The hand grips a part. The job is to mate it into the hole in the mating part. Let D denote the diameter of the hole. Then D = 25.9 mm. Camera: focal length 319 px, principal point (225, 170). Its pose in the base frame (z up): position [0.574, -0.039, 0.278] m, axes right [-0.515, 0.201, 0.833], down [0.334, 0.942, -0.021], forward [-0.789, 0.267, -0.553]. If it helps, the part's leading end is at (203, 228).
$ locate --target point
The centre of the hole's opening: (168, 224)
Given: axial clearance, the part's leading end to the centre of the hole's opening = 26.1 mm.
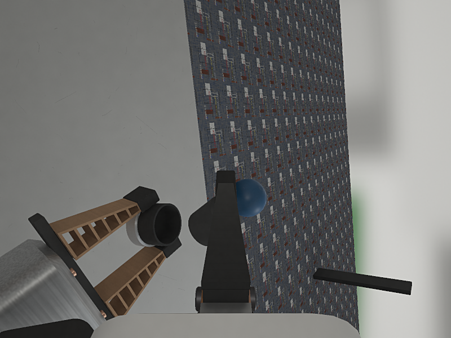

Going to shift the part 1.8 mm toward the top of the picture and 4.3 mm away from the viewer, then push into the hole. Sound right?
Not yet. That move goes the wrong way. Swing the part's rear end 26.6 degrees toward the bottom of the picture and 14.9 degrees away from the viewer, pivoting on its leading end. Move the part 1.8 mm toward the top of the picture and 4.3 mm toward the viewer. Then guide it straight in.
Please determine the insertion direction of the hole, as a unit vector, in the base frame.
[0.05, 0.02, -1.00]
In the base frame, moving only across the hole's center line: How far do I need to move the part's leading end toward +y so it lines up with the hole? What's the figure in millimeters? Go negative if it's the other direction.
-3.6
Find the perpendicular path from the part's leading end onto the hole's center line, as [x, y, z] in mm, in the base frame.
[2.9, -3.6, 0.1]
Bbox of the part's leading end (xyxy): [188, 212, 217, 245]
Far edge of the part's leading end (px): (215, 227)
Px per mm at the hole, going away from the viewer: 1.0
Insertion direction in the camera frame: [-0.86, 0.05, 0.51]
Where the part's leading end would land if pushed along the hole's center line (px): (172, 227)
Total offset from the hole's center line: 4.6 mm
